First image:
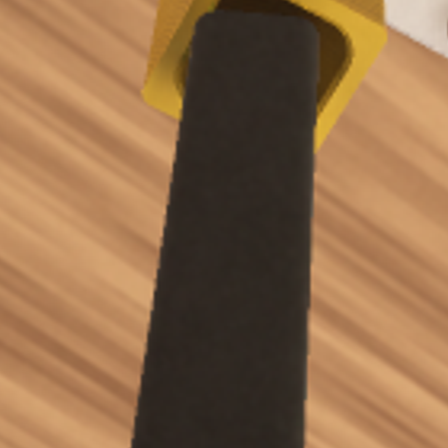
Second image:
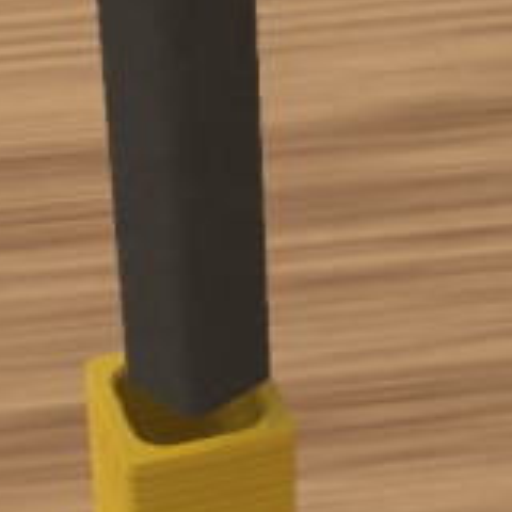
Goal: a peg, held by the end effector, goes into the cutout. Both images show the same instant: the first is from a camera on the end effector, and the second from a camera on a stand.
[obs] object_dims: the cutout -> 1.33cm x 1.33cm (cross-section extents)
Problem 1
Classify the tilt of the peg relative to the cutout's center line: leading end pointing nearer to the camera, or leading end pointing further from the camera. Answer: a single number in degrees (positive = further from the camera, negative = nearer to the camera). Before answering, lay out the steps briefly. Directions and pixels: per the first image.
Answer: If it were straight, the peg would be seen about 24° from end-on
It's seen about 27° from end-on
Its back end leans 27 - 24 = 3° further from the camera, so its leading end points nearer to the camera
=> -3
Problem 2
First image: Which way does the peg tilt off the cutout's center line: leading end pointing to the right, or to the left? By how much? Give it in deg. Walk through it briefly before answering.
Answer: Leading end at (253, 71)
50 mm back along its center line: (224, 383)
If it were straight, that would be at (232, 358)
The difference has a component of 6.8 px to the left
At about 13.66 px/mm, that's 6.8 / 13.66 = 0.5 mm
Its back end leans asin(0.5 / 50) = 1° that way, so its leading end points to the right
=> 1° right
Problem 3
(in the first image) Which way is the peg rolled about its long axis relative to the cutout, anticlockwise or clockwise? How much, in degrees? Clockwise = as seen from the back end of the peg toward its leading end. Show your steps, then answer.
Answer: Across its leading end, its midline runs from (191, 66) to (315, 76)
Matched to the cutout, that would run from (198, 42) to (307, 99)
So it's rolled about 25° anticlockwise
=> 25° anticlockwise
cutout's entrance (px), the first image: (263, 66)
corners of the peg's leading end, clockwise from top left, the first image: (194, 8), (321, 18), (309, 132), (187, 122)
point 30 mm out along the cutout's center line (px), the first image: (253, 217)
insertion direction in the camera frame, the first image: [0.05, -0.60, 0.80]
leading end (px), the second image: (198, 373)
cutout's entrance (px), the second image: (189, 394)
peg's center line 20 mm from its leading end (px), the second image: (188, 206)
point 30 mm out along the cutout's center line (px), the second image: (180, 147)
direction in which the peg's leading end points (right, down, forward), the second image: [0.03, 0.81, 0.59]
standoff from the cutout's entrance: 2.5 mm
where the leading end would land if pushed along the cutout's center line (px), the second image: (199, 392)
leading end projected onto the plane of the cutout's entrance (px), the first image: (254, 60)
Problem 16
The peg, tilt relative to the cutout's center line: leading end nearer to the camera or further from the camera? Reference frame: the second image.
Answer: nearer
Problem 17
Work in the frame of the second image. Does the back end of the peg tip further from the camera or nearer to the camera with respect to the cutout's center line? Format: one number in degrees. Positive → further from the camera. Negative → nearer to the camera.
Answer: 2
